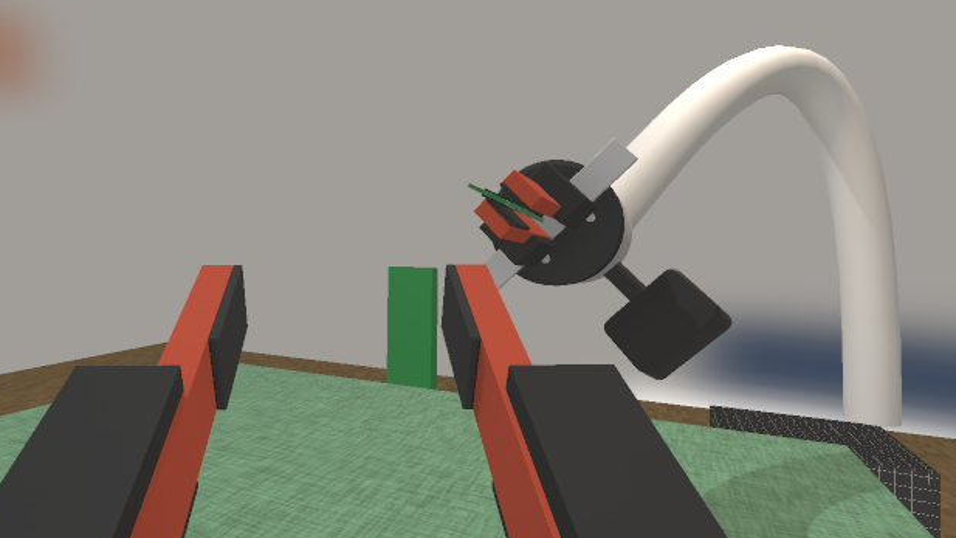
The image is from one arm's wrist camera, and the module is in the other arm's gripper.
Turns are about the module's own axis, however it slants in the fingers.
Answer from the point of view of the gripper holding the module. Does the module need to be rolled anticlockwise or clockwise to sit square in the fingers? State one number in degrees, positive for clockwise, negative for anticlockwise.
-19
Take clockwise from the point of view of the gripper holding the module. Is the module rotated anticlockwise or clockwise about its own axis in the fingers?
Clockwise
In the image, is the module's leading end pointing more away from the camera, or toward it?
Toward
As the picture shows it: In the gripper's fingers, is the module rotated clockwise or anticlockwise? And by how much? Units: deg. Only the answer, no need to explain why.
19 degrees anticlockwise
